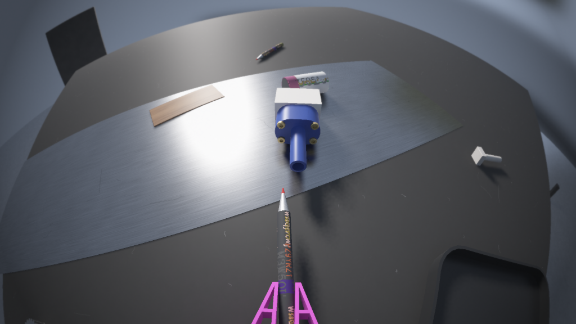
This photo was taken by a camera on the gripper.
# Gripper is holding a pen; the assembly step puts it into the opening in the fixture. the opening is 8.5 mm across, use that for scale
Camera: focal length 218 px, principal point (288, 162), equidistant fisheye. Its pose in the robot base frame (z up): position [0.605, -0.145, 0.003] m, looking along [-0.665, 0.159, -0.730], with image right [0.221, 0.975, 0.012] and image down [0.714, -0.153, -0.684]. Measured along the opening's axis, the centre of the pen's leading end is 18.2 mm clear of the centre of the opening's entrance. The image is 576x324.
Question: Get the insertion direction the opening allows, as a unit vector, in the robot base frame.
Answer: [-0.97, 0.25, 0.00]
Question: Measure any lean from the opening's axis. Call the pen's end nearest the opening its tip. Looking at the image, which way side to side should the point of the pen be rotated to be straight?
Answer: Right
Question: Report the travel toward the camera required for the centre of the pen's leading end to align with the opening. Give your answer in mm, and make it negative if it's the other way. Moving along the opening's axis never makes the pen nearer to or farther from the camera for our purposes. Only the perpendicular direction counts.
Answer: 0.6
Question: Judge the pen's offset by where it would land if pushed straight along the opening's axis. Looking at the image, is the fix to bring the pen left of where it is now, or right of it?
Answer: The fix is to bring it right.
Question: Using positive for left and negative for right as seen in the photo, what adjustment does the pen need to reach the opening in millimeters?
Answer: -9.7 mm
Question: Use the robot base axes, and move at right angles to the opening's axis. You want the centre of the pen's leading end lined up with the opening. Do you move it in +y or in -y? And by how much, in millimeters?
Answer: 9.4 mm +y
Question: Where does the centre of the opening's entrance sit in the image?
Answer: (298, 166)
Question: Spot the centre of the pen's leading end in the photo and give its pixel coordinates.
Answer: (283, 188)
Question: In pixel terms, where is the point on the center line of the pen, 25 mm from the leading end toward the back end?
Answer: (284, 222)
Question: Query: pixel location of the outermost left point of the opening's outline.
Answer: (292, 166)
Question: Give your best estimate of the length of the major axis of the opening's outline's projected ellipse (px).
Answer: 12
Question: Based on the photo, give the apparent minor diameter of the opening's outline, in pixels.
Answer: 8
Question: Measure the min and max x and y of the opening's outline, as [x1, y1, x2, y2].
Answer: [292, 162, 304, 170]
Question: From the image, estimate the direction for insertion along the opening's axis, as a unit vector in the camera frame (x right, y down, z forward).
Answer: [0.03, -0.73, 0.68]
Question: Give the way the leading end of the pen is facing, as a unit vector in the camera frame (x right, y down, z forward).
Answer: [-0.04, -0.73, 0.68]
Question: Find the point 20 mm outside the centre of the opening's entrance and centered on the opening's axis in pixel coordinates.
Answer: (298, 190)
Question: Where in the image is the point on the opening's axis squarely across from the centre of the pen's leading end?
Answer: (298, 187)
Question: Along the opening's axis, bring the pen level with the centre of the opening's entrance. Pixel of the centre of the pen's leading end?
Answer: (284, 167)
